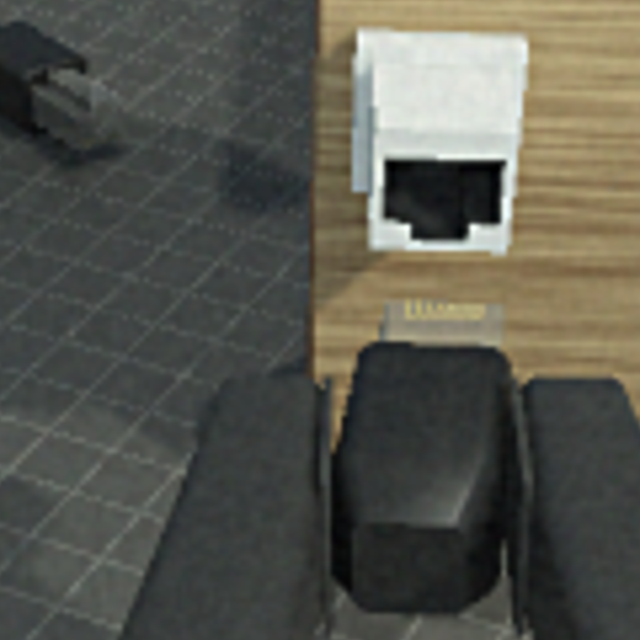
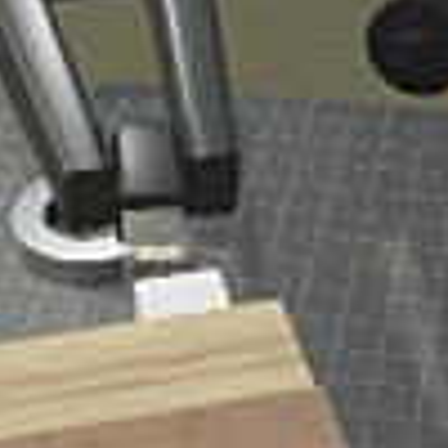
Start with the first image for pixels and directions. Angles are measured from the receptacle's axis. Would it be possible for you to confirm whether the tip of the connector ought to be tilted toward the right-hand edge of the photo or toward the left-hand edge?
It ought to be tilted toward the left-hand edge.
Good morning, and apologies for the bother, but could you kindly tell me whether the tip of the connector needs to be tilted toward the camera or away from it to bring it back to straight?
Toward
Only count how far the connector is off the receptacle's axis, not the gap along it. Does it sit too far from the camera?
Yes.
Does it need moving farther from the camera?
No.
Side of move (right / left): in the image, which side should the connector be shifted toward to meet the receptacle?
Right
